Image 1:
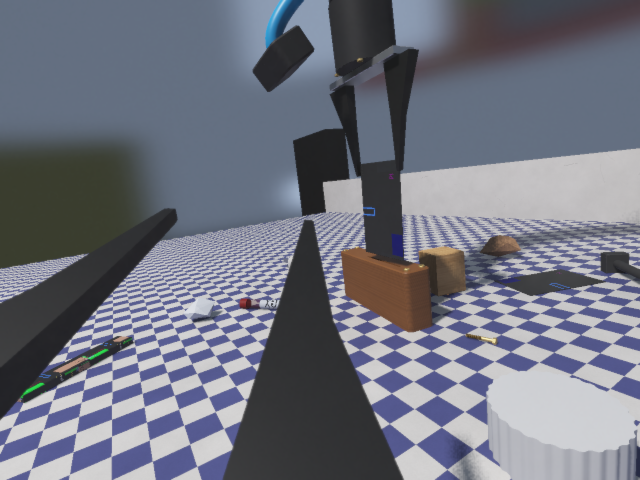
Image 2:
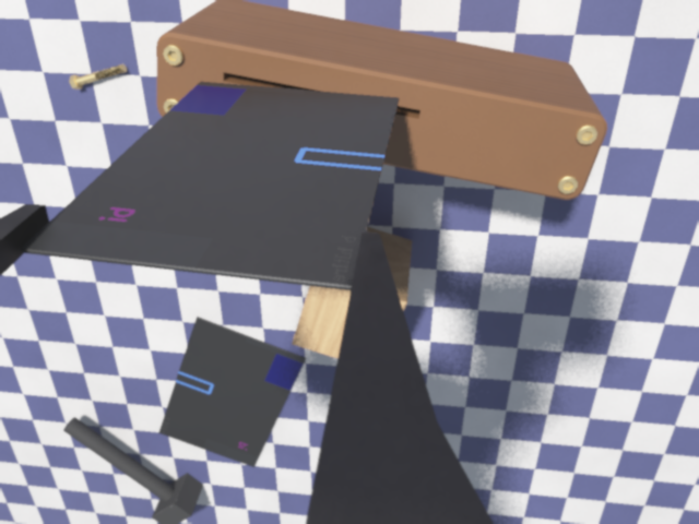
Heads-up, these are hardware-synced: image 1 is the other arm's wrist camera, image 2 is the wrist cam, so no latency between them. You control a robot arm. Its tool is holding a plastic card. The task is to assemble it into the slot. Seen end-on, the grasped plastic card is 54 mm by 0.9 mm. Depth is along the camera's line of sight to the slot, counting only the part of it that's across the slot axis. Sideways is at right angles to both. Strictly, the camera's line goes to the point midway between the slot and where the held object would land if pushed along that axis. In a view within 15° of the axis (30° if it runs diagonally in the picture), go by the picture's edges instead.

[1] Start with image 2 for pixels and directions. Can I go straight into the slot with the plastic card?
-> No. Turn the plastic card 7° clockwise, as seen from its back end. Move the plastic card 6.0 mm to the right. Then slide it straight in.
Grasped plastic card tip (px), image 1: [383, 256]
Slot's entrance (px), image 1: [383, 261]
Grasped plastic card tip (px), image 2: [298, 90]
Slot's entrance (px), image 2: [321, 95]
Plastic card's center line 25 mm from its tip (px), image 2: [275, 125]
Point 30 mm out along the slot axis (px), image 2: [301, 135]
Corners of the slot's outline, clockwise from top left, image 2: [223, 72], [420, 110], [418, 118], [223, 81]
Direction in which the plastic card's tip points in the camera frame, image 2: [0.15, -0.55, 0.82]
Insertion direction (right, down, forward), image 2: [0.12, -0.53, 0.84]
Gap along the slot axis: 6.4 mm
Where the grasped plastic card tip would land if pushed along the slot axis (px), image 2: [302, 83]
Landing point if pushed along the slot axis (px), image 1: [384, 262]
